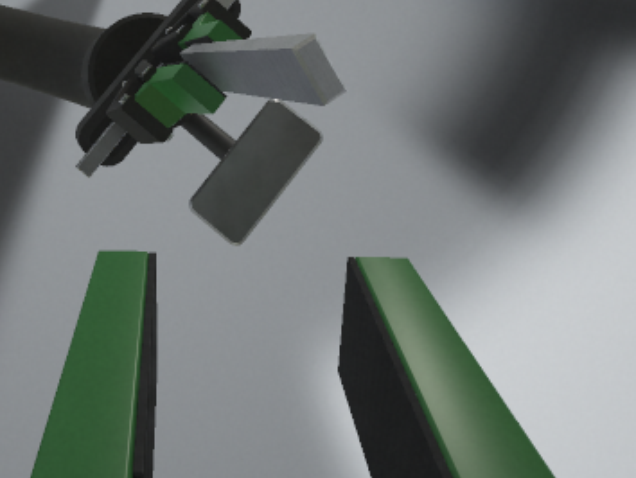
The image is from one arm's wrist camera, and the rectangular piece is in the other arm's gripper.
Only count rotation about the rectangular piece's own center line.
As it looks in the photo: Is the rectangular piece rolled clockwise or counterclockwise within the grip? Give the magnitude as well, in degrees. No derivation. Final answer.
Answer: Clockwise, 18°
